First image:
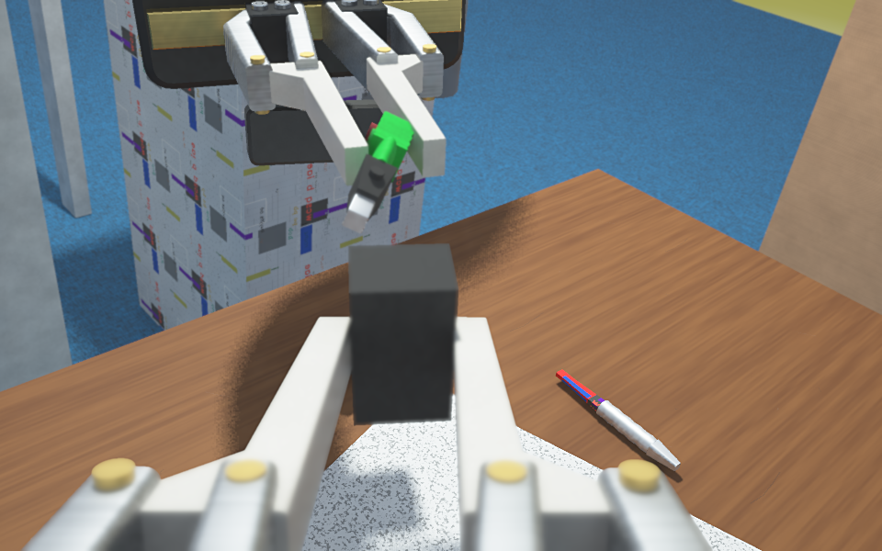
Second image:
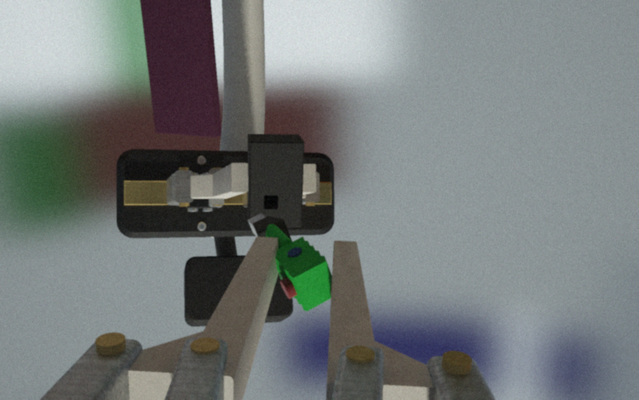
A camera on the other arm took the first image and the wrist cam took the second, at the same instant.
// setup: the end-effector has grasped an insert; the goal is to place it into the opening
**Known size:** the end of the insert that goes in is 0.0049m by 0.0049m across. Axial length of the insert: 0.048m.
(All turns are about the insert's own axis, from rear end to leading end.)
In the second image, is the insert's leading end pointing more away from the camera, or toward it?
away

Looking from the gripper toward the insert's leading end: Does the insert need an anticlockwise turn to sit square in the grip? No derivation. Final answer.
no
